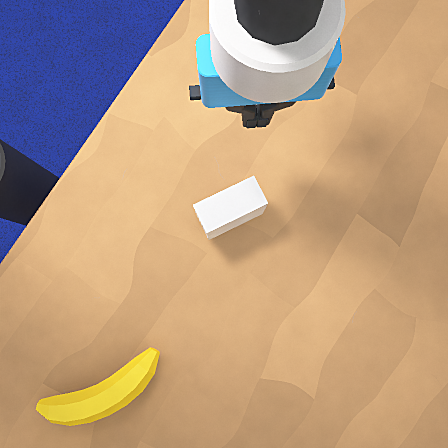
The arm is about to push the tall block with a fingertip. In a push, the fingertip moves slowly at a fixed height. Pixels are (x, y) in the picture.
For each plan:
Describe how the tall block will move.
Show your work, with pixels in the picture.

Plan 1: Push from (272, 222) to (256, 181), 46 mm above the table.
Center of mass: (230, 209)
Looking along the push, its line passes 35 mm right of the center of mass.
Pushing on the right turns it counterclockwise.
Answer: It slides, and turns counterclockwise by about 45° (seen from above).
